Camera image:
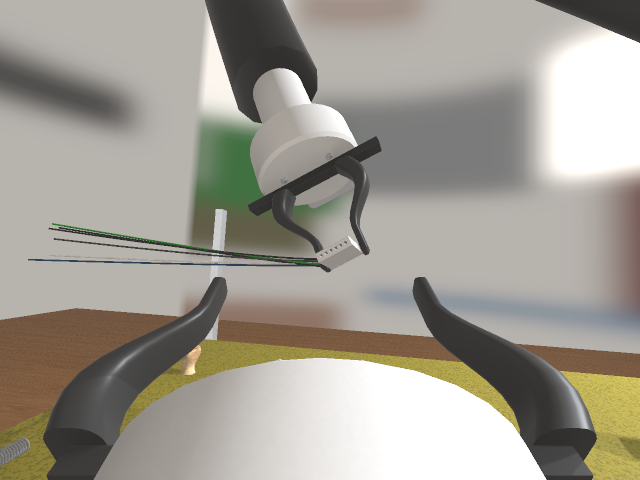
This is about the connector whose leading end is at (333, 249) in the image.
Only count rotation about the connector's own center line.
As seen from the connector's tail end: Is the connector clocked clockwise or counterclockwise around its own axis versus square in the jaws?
Clockwise
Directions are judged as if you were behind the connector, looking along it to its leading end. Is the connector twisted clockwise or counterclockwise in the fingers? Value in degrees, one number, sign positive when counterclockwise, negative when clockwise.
-2.4
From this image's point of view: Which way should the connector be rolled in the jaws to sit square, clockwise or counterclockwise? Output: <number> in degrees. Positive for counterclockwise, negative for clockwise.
-2.4
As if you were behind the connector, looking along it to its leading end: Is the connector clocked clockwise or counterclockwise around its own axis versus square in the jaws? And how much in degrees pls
Clockwise, 2.4 degrees
